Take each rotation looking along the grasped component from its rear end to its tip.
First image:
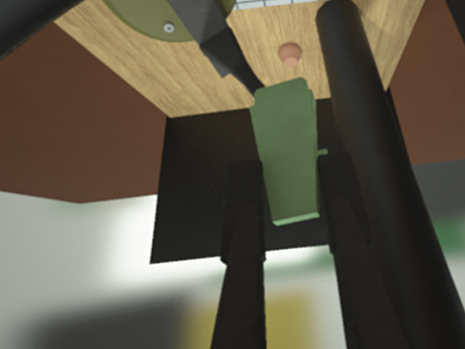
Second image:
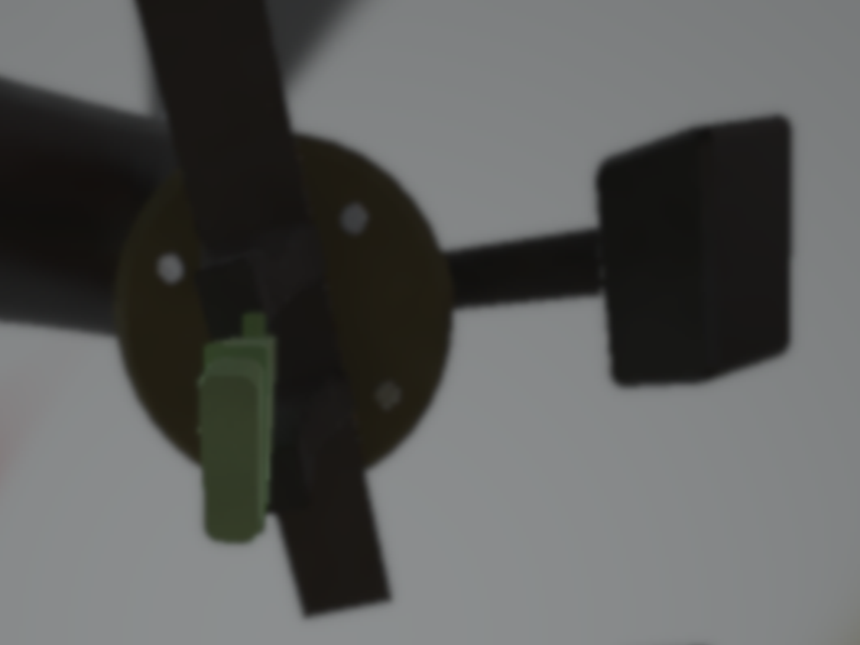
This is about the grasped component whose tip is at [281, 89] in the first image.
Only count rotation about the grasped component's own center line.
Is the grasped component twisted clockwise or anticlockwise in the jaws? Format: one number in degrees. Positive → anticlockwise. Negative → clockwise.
16

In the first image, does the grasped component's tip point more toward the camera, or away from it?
away
